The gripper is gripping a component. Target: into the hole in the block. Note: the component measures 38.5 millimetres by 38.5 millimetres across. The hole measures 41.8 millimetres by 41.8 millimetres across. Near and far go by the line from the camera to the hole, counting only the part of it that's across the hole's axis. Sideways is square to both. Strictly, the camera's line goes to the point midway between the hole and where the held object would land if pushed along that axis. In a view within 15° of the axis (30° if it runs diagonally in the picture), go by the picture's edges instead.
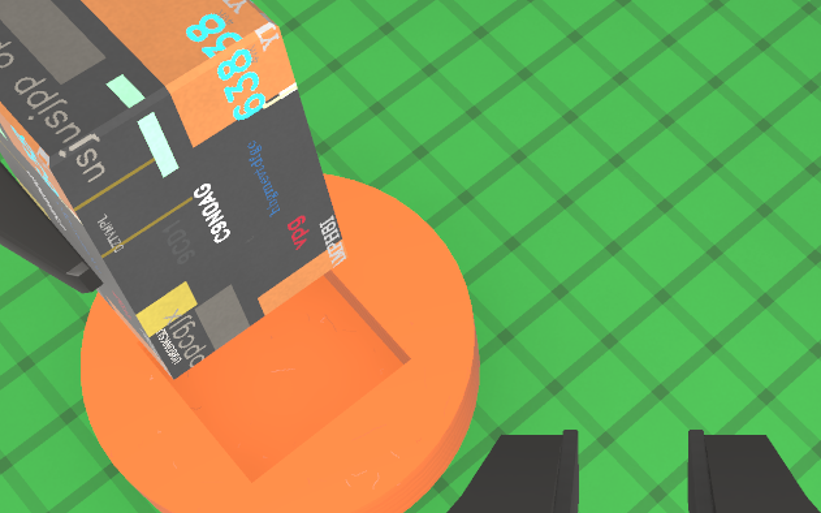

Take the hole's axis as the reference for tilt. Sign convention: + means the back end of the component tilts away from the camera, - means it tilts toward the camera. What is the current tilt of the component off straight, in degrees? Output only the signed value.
+6.6
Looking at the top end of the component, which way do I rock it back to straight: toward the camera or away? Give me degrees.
Toward the camera, 6.6°
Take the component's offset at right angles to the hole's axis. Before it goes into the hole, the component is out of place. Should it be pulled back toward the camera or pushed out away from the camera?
Pulled back
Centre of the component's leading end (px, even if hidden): (204, 255)
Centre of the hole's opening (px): (273, 350)
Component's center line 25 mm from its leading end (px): (166, 173)
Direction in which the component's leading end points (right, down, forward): [0.01, 0.50, 0.87]
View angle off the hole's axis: 26.0°
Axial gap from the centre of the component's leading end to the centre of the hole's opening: 39 mm
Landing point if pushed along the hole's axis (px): (251, 337)
